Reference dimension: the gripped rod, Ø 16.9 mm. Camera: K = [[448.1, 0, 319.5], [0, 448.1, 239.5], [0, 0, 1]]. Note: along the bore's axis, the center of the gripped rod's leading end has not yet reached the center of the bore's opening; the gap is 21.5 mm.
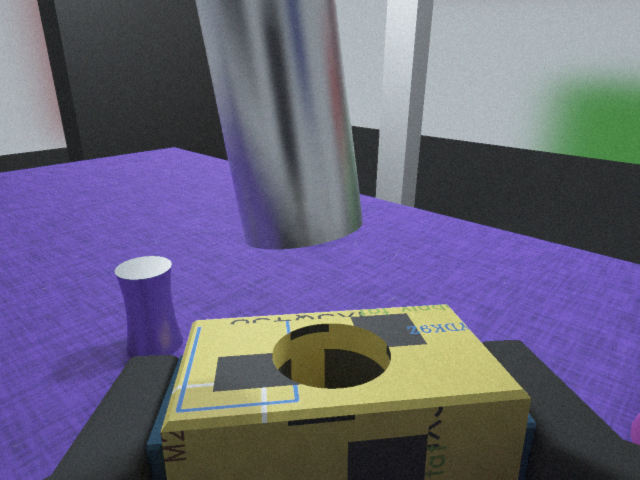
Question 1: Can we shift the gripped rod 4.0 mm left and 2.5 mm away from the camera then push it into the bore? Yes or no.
No. That move goes the wrong way. Swing the gripped rod's rear end 8° right, pivoting on its leading end. Move the gripped rod 4.0 mm right and 2.5 mm away from the camera. Then guide it straight in.
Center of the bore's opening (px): [331, 351]
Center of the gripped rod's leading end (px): [303, 229]
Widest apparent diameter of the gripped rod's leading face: 120 px
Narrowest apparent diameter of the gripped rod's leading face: 31 px
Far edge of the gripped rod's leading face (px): [305, 215]
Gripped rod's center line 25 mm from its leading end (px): [272, 40]
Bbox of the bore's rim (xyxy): [272, 323, 390, 388]
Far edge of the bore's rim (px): [329, 323]
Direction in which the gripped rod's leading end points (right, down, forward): [0.15, 0.95, 0.29]
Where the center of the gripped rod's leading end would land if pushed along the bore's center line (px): [306, 361]
